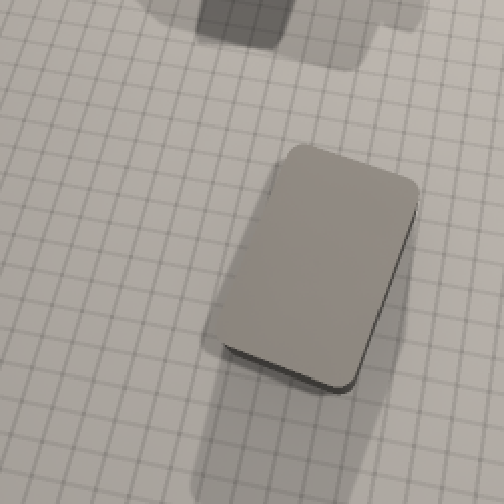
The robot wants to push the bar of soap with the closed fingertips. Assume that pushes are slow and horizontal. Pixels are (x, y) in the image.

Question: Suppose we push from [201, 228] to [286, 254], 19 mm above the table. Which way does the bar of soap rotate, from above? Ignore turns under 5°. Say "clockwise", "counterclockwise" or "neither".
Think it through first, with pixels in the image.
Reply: In the image, it goes mostly right.
The center of mass is at [321, 266].
The push's line passes through the center of mass.
Pushing right, through the center of mass, slides it with almost no turn.
Answer: neither
